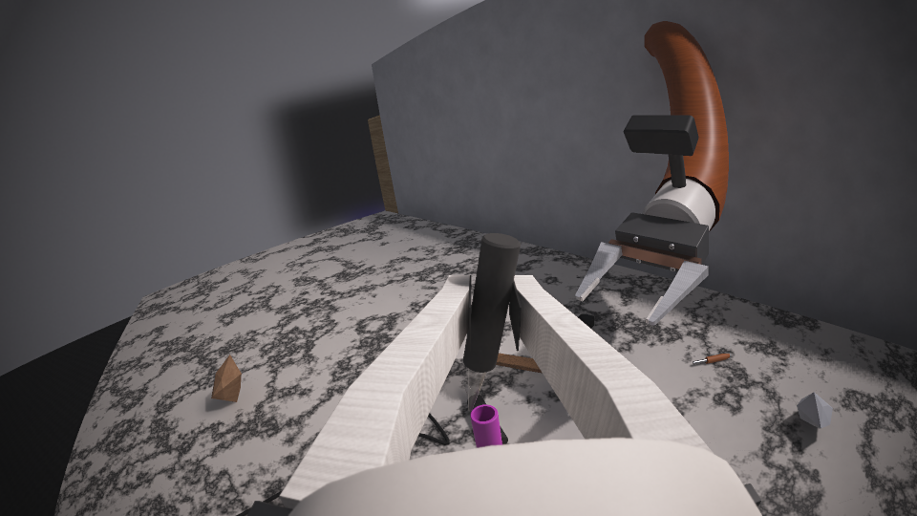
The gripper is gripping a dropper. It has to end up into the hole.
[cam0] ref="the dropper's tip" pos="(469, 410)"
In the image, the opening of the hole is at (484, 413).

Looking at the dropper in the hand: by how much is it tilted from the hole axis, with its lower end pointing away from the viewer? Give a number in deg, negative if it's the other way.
3
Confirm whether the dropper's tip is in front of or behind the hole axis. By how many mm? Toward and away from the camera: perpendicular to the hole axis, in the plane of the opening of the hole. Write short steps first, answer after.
Lower end at (469, 410), hole at (484, 413)
Gap along the axis ≈ 0.4 mm
Pushed straight in, it lands at (470, 410)
Its miss has a component of 5.3 px away from the viewer
Scale that way ≈ 1.25 px/mm
Offset = 5.3 / 1.25 = 4.2 mm
Answer: behind, 4.2 mm
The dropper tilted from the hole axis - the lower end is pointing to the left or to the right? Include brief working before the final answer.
Lower end at (469, 410)
50 mm back along its center line: (484, 336)
If it were straight, that would be at (455, 336)
The difference has a component of 27.9 px to the right
At about 2.11 px/mm, that's 27.9 / 2.11 = 13.2 mm
Its tail end leans asin(13.2 / 50) = 15° that way, so its lower end points to the left
Answer: left
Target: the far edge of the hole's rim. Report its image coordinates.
(482, 406)
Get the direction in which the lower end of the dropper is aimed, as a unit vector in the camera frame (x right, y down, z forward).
[-0.12, 0.92, 0.37]
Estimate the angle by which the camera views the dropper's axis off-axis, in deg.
45°
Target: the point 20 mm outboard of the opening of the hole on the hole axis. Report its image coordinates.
(479, 386)
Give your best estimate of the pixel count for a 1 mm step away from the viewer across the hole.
1.3
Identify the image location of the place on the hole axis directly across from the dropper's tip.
(483, 413)
